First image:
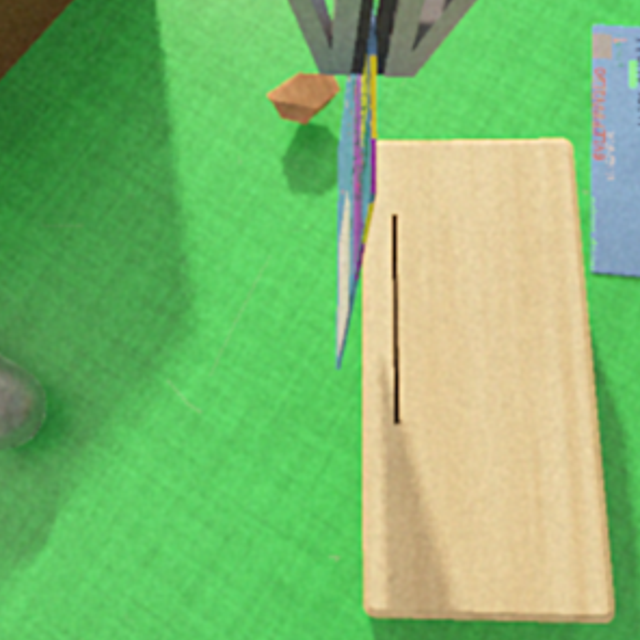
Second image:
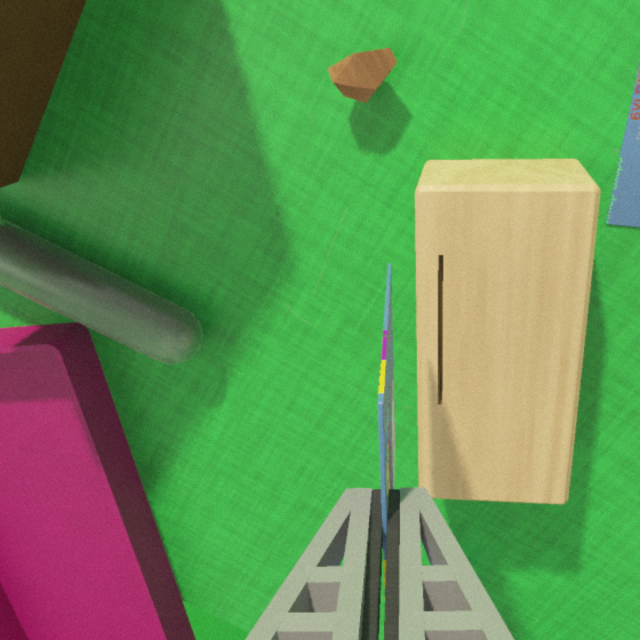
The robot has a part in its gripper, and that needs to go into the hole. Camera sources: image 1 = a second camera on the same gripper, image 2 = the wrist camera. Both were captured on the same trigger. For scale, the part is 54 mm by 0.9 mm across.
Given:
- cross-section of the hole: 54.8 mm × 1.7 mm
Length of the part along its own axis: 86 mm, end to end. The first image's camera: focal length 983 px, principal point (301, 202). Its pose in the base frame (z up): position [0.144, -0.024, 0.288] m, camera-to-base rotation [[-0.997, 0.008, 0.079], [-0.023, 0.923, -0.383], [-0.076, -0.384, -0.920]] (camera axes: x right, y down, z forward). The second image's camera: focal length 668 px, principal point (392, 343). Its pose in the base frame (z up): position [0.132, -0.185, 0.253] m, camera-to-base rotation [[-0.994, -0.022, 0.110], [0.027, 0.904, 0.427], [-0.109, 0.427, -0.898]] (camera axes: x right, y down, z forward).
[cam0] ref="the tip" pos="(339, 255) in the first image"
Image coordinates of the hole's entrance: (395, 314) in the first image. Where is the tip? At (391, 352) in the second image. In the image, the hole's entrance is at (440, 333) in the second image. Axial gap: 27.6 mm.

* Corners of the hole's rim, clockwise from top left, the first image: (391, 216), (397, 215), (400, 422), (393, 422)
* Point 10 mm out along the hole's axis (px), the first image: (396, 303)
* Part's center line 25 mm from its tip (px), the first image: (346, 207)
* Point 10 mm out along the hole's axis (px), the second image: (438, 346)
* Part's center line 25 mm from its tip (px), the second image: (390, 389)
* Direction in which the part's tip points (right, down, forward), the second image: [0.01, -0.37, 0.93]
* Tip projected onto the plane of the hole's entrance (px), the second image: (401, 315)
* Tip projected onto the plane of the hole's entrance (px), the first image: (343, 291)

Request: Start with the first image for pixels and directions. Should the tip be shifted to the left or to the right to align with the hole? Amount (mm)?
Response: 12.8 mm right

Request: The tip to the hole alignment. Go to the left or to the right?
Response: Right

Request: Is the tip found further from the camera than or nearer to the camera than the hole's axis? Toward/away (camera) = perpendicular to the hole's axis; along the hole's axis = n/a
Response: Further

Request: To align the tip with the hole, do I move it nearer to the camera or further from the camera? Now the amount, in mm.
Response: 6.6 mm nearer

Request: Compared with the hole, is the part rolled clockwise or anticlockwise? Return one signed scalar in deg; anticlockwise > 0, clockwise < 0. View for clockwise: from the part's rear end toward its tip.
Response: 0.0

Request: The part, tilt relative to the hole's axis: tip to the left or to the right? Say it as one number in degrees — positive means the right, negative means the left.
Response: -5.8

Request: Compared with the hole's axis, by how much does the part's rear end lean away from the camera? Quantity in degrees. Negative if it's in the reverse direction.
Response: 3.3

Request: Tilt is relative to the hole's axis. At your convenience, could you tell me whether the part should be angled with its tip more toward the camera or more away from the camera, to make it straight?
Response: Away
